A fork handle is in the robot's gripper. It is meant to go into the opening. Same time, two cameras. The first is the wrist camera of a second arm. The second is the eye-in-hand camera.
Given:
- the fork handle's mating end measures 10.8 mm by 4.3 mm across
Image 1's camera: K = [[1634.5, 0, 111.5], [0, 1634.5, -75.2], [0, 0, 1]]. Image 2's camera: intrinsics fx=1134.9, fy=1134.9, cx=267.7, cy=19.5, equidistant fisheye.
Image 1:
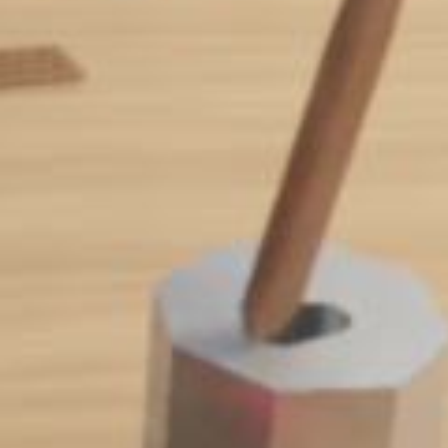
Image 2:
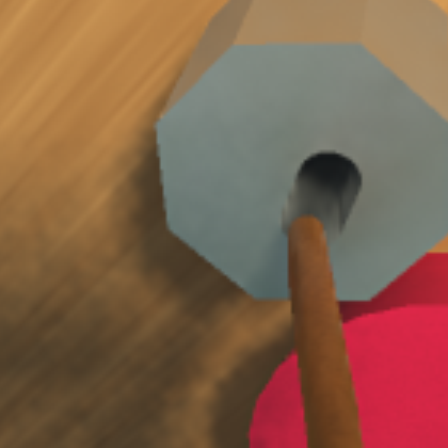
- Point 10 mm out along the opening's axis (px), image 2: (311, 244)
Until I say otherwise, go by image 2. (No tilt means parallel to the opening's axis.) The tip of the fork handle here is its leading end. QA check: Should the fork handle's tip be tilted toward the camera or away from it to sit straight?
The tip should be tilted 6° toward the camera.
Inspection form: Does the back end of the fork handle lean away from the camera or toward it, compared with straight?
The back end leans 6° toward the camera.
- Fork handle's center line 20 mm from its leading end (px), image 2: (315, 322)
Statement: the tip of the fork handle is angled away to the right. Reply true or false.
false
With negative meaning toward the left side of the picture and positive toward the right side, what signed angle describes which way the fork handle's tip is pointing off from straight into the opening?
-10°
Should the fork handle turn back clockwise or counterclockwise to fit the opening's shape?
clockwise
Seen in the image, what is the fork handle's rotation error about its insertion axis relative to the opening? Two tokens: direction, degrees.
anticlockwise 18
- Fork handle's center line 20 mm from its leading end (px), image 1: (307, 194)
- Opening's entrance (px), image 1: (300, 323)
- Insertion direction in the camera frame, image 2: [0.14, -0.36, 0.92]
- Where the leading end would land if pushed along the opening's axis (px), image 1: (262, 333)
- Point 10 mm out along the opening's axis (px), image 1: (307, 253)
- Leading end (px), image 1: (262, 329)
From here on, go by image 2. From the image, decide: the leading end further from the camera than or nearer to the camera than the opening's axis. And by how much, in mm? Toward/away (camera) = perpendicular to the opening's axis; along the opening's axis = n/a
5.8 mm further
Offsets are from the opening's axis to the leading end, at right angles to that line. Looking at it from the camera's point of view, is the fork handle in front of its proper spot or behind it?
behind
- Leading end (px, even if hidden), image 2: (303, 240)
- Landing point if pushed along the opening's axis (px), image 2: (303, 237)
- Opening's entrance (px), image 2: (320, 201)
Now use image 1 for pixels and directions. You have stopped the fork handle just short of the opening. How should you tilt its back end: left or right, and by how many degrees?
Left, 11°
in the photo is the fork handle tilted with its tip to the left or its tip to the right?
left
